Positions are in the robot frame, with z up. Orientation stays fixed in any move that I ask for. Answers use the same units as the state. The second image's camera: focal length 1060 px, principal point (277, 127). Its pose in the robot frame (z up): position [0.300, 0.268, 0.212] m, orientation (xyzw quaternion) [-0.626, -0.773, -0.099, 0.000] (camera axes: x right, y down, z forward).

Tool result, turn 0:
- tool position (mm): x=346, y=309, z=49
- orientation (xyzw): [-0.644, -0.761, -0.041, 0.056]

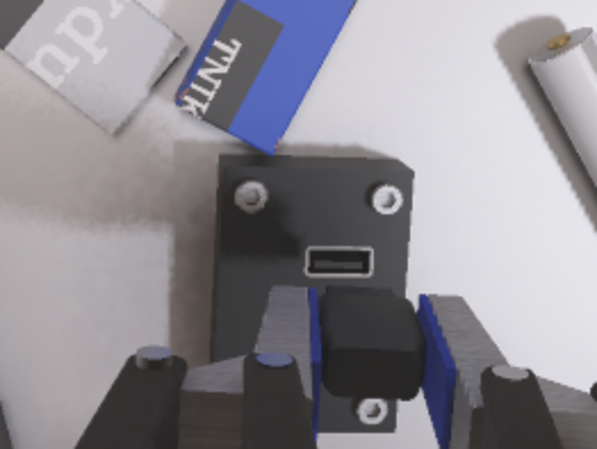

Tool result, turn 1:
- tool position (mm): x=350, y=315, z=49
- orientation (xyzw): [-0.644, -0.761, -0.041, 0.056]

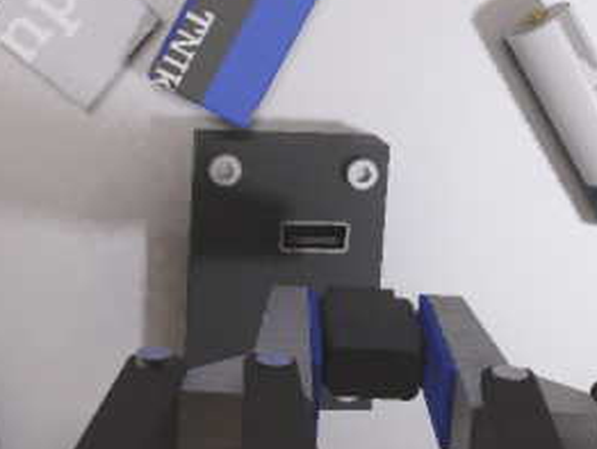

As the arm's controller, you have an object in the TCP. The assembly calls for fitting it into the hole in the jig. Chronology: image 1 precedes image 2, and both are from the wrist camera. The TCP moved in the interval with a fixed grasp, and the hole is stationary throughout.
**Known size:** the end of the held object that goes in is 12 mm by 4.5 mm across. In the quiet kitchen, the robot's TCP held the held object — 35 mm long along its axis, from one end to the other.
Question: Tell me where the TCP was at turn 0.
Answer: x=346, y=309, z=49

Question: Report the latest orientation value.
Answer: [-0.644, -0.761, -0.041, 0.056]
